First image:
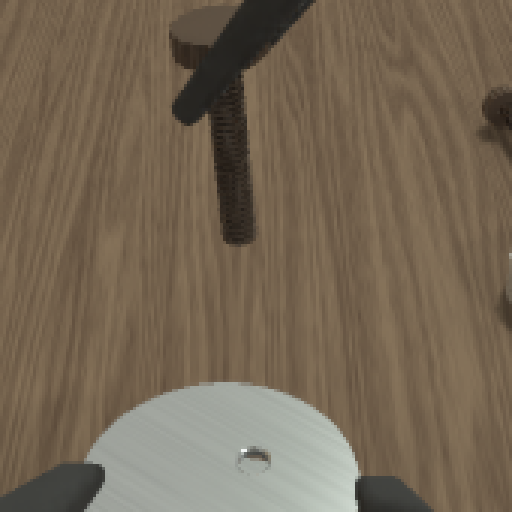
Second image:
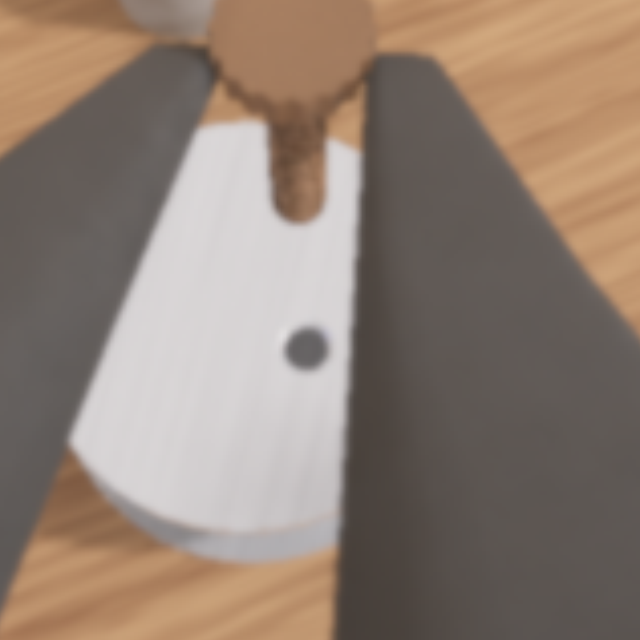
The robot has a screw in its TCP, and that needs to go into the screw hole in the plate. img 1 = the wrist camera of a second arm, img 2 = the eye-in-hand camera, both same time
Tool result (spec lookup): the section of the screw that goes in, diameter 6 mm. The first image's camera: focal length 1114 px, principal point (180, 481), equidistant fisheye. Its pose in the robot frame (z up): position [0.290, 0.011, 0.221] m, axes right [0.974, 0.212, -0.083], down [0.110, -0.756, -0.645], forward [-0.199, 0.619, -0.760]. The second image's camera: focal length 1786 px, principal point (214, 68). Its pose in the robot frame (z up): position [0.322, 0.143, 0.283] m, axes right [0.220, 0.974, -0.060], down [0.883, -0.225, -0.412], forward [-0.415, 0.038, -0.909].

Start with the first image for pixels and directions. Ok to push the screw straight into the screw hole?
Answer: Yes. It's lined up and straight, so guide it straight in.
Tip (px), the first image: (239, 236)
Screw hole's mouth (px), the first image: (253, 460)
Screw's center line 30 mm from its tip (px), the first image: (223, 77)
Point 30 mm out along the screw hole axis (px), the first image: (247, 351)
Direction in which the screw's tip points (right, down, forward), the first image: [0.11, 0.66, 0.75]
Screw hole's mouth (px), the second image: (306, 346)
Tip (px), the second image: (298, 200)
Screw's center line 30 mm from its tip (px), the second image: (293, 73)
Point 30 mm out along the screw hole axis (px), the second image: (302, 278)
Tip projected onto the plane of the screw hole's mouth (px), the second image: (306, 345)
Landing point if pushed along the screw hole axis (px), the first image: (252, 459)
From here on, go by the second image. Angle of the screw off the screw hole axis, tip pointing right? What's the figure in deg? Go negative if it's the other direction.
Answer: 0
